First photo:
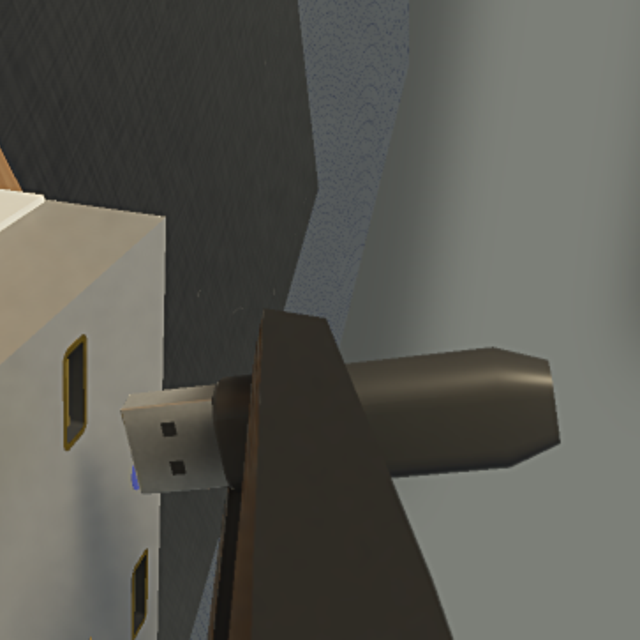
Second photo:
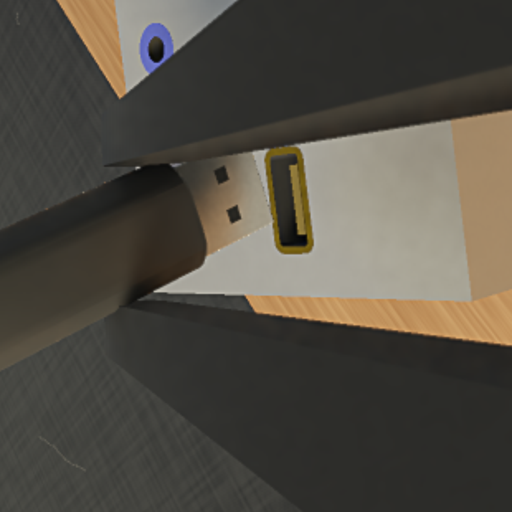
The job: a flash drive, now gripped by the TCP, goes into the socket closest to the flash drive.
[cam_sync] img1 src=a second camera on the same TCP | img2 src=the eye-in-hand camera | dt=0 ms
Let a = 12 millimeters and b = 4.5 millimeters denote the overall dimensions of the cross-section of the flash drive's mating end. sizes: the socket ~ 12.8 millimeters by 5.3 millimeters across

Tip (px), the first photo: (134, 444)
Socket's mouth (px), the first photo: (75, 392)
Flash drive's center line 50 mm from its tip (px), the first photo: (540, 403)
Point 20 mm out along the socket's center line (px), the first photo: (221, 420)
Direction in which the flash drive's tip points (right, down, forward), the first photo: [-0.97, 0.14, 0.21]
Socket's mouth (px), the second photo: (288, 200)
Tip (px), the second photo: (250, 178)
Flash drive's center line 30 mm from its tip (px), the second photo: (57, 271)
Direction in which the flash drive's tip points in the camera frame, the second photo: [0.81, -0.37, 0.46]
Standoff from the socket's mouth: 10 mm
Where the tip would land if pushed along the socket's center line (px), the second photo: (301, 171)
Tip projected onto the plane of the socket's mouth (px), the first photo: (65, 430)
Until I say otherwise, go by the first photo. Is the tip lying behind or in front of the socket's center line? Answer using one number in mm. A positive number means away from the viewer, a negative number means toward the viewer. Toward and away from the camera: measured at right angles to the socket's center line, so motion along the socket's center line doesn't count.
-1
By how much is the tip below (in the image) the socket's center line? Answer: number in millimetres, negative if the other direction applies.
+5
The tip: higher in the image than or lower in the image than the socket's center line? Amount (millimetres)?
Lower, 5 mm
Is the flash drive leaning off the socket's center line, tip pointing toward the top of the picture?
No
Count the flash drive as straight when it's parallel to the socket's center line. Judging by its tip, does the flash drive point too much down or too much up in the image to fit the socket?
down
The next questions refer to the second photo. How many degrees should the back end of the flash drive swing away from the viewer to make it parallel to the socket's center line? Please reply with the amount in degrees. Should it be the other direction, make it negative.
-8.1
